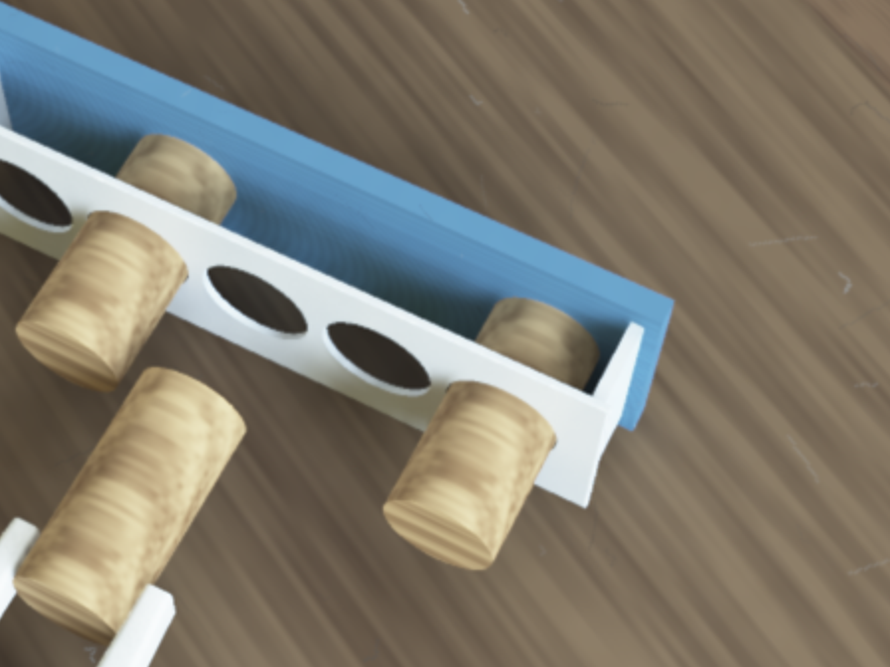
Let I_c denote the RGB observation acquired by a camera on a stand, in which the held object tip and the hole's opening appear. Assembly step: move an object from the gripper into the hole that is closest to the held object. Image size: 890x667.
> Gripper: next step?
It's lined up and straight, so slide it straight in.

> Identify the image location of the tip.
(193, 403)

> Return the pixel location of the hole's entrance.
(255, 303)

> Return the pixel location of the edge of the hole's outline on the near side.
(268, 282)

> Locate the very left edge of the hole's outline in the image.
(204, 271)

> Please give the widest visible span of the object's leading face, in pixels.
118 px

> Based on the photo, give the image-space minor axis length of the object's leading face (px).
41 px

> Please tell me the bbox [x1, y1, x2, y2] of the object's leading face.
[142, 367, 245, 438]

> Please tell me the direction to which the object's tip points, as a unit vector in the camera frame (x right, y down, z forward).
[0.47, -0.78, 0.42]

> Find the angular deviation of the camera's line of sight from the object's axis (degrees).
69.5°

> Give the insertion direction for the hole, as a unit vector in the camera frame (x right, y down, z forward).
[0.46, -0.78, 0.42]

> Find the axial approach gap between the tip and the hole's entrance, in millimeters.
29 mm

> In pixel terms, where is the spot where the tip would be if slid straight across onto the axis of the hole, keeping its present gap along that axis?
(193, 403)

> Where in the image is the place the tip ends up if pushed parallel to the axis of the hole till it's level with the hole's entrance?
(255, 302)
